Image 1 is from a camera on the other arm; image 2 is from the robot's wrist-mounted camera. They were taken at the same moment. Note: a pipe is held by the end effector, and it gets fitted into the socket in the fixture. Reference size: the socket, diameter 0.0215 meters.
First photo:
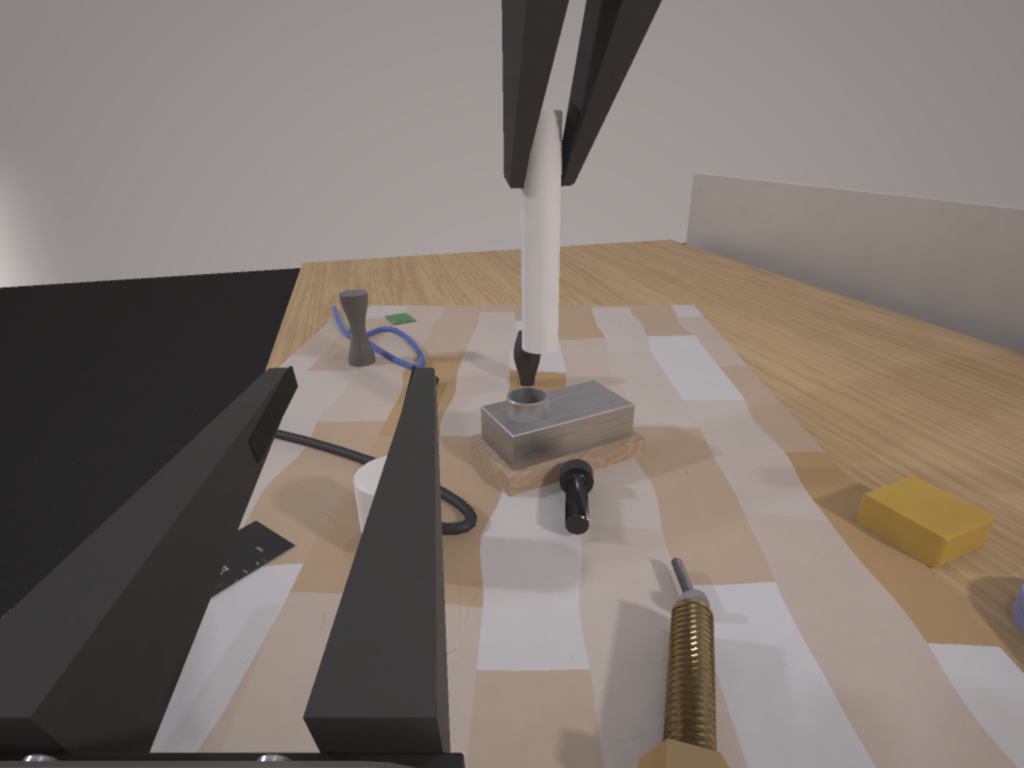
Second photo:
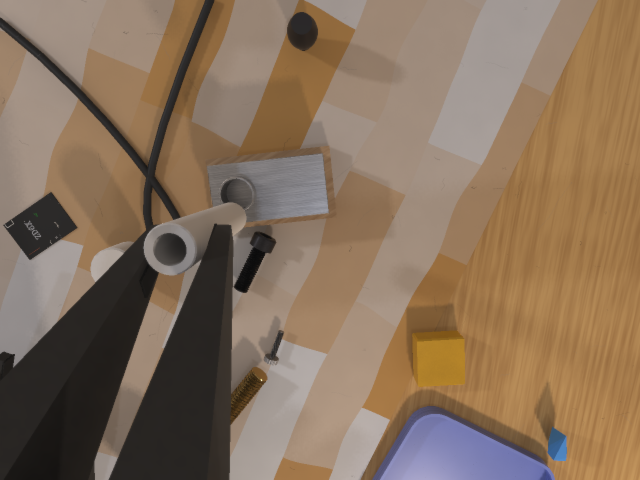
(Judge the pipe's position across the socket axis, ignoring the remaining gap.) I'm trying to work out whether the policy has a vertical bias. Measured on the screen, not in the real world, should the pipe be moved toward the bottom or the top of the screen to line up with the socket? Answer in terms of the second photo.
Top
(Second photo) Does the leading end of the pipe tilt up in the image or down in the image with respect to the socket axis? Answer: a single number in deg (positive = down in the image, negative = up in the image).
0.2
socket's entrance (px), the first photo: [527, 395]
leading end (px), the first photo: [540, 347]
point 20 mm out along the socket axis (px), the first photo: [527, 363]
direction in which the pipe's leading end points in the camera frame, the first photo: [0.01, 0.91, 0.41]
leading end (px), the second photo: [230, 218]
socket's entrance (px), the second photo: [236, 194]
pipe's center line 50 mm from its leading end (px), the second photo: [211, 227]
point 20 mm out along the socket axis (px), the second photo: [230, 196]
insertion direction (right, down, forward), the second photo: [0.00, -0.15, 0.99]
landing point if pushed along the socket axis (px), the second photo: [240, 213]
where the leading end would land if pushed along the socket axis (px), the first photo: [539, 403]
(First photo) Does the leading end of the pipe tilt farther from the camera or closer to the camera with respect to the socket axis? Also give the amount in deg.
closer, 0.2°
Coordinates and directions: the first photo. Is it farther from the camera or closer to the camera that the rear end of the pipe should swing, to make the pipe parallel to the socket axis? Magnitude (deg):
closer, 0.2°
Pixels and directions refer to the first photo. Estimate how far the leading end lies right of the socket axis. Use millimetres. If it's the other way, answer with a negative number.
7.0
